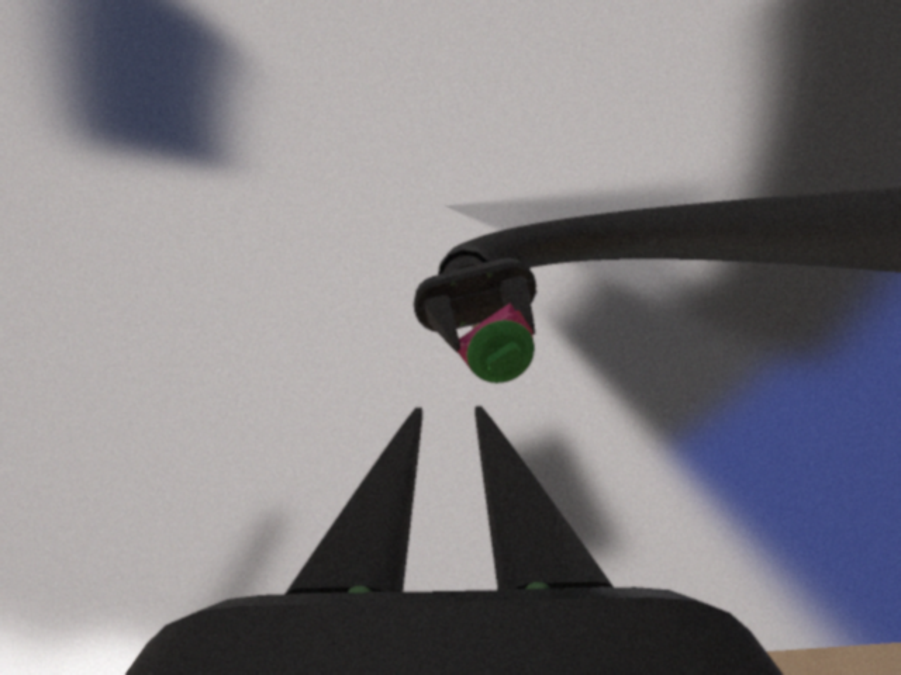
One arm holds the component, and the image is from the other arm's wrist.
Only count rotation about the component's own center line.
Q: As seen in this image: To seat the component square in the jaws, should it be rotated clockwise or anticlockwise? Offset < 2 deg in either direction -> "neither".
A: Clockwise
